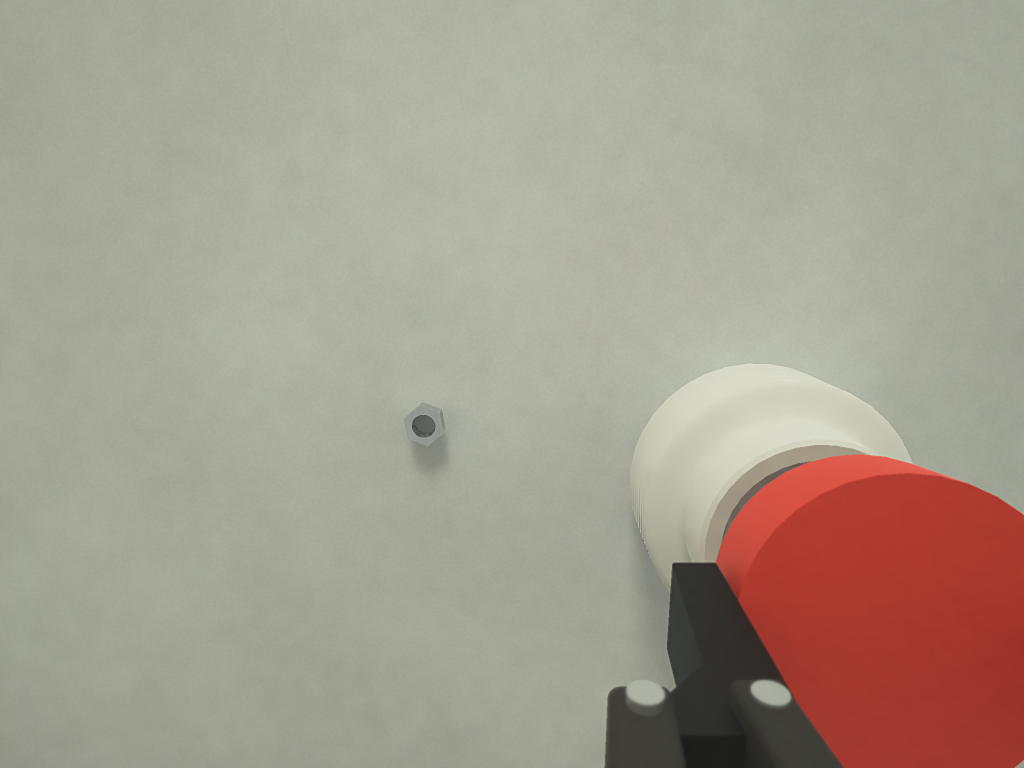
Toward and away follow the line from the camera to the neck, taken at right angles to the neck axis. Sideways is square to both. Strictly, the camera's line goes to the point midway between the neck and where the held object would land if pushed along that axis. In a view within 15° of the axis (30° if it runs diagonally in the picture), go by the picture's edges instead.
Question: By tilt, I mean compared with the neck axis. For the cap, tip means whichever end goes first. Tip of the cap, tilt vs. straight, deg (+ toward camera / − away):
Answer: -9°

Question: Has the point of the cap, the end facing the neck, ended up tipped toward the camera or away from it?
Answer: Away from it

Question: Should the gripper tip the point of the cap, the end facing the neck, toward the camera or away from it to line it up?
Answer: Toward the camera
